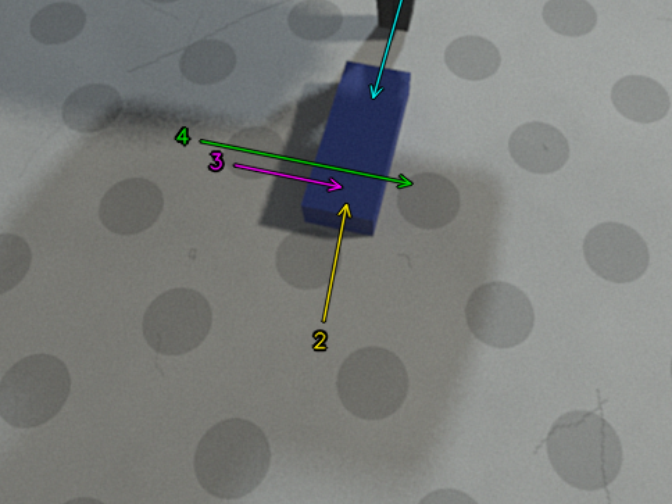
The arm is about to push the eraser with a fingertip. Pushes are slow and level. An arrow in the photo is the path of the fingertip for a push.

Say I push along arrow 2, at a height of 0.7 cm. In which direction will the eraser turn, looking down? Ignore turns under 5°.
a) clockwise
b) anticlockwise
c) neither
c
